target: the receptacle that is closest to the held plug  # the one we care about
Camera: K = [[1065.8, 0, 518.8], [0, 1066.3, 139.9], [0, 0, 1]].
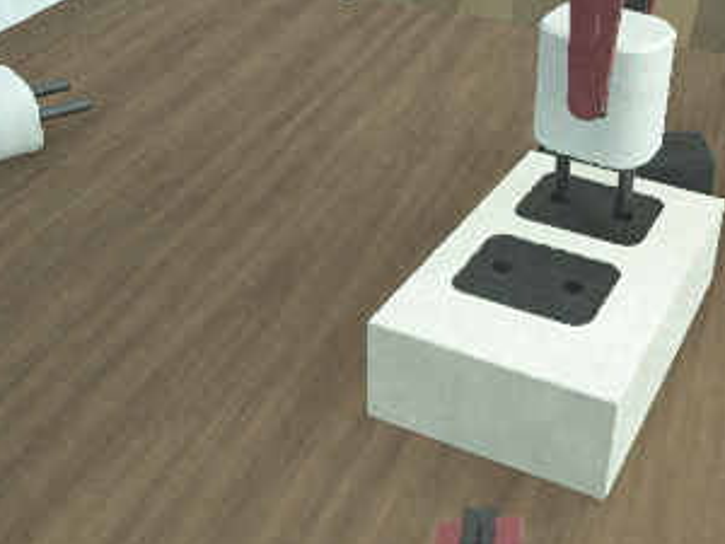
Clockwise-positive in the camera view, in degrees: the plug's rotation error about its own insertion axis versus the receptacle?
5°
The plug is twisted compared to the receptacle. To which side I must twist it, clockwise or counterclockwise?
Counterclockwise
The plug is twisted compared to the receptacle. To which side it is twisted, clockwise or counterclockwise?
Clockwise
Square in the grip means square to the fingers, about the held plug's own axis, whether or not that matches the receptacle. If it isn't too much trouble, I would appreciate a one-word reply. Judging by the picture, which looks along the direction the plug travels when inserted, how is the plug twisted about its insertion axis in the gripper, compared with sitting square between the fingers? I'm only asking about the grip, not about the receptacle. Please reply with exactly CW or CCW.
CW
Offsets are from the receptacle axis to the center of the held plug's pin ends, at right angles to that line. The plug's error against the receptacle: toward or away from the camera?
Away
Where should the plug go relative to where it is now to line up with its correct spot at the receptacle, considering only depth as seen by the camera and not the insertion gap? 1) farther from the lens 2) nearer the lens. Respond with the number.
2
